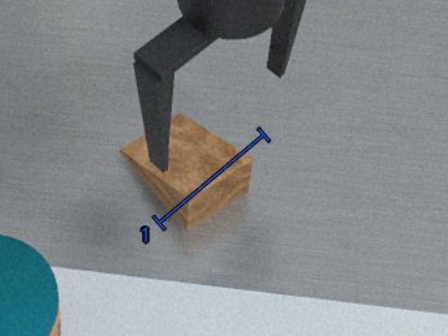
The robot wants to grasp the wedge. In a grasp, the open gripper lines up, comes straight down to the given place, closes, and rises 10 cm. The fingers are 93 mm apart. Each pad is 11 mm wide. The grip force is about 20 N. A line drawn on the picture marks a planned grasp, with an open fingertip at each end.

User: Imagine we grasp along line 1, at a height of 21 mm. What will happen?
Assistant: It's held firmly, and lifts cleanly.
